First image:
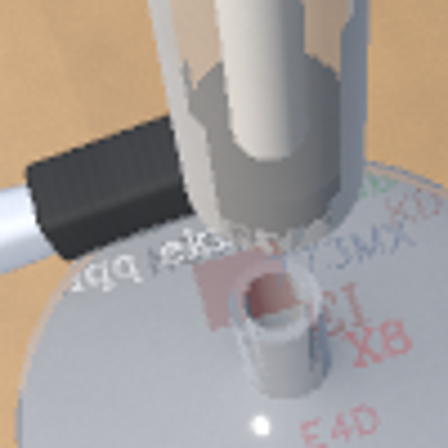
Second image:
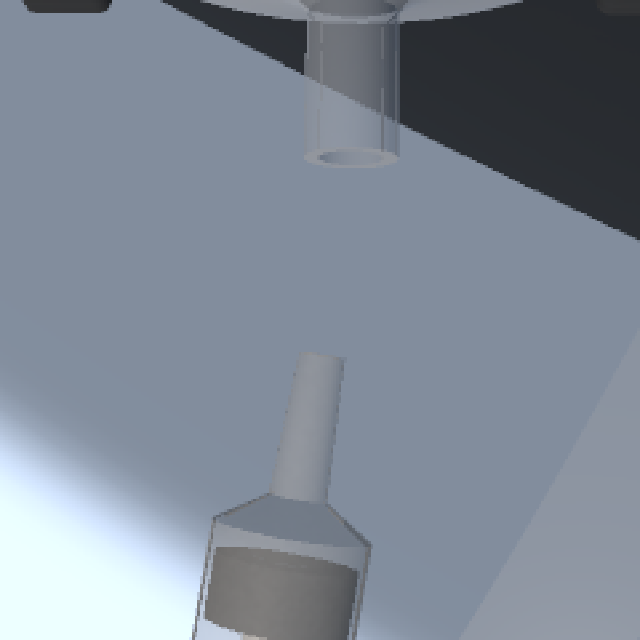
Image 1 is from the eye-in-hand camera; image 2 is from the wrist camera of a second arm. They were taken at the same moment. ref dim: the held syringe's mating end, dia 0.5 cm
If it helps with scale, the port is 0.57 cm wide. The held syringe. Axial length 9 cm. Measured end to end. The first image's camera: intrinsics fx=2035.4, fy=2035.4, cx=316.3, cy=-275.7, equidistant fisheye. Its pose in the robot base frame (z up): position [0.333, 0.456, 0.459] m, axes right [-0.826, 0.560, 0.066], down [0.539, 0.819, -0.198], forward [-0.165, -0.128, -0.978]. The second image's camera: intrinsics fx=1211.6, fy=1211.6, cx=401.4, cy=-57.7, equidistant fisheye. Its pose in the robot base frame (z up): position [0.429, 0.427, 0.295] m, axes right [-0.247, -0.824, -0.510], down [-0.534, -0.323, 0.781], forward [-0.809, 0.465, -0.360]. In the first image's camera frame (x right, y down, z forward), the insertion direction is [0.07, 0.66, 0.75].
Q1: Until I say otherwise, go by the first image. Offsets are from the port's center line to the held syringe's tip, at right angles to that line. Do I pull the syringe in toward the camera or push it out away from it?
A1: Push it out away from the camera, 2 mm.
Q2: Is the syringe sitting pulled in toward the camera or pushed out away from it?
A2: Pulled in toward the camera, 2 mm.
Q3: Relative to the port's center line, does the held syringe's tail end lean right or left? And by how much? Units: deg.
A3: right, 2°
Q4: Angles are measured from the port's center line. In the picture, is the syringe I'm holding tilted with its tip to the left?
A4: Yes
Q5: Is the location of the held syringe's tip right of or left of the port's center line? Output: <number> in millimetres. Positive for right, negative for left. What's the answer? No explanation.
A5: 2
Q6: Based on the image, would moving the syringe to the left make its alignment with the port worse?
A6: No
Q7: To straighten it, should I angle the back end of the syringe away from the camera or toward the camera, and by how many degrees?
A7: Away from the camera, 9 degrees
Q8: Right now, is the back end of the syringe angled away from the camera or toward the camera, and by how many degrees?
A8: Toward the camera, 9 degrees
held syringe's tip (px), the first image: [279, 232]
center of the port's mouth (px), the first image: [275, 300]
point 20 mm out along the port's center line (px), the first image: [253, 198]
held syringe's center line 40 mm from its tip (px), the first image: [262, 35]
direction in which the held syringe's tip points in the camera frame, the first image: [0.01, 0.54, 0.84]
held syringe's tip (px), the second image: [322, 355]
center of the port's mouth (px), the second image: [350, 158]
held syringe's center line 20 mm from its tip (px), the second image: [283, 579]
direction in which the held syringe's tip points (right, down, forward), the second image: [0.16, -0.91, 0.38]
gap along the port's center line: 17 mm
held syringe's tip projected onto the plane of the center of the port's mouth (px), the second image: [325, 161]
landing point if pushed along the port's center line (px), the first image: [296, 318]
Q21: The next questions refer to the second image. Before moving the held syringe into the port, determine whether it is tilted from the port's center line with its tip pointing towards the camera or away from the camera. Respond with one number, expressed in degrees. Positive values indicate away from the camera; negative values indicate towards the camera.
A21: -1
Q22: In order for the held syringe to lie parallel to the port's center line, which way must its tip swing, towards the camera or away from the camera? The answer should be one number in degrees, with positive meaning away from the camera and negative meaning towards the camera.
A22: 1
